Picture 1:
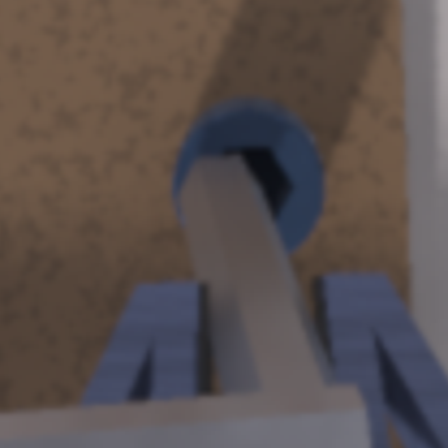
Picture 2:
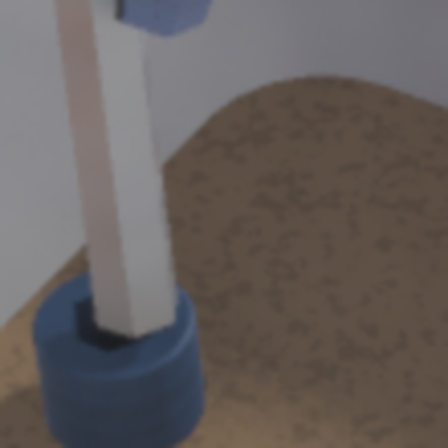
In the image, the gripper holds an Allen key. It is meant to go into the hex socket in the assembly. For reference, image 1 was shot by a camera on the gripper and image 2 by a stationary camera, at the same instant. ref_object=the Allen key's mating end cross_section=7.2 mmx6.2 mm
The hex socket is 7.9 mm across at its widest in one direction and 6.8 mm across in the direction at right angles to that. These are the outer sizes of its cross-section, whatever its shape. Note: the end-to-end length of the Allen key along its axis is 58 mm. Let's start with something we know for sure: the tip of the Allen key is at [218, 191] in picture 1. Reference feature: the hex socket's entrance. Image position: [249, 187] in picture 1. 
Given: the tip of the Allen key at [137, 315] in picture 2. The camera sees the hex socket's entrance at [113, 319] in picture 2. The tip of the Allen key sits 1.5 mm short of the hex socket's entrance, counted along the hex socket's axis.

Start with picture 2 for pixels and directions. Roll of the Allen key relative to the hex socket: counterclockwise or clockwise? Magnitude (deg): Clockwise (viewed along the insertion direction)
2° counterclockwise
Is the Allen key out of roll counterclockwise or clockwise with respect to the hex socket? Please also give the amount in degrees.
2° counterclockwise
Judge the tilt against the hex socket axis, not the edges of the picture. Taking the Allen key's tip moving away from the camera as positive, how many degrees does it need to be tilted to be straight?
9°
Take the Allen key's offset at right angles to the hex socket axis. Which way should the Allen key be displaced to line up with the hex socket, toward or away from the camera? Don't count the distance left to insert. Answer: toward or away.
away
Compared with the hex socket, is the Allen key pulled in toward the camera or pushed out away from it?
Pulled in
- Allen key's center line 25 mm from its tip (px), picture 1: [248, 288]
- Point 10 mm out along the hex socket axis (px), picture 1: [249, 207]
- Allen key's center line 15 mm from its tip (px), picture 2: [117, 158]
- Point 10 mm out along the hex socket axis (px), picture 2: [100, 227]
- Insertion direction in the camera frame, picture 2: [0.13, 0.82, 0.56]
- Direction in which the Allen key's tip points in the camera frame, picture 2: [0.13, 0.89, 0.43]
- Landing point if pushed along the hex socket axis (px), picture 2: [139, 329]
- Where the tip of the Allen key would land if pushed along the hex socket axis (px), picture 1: [219, 189]
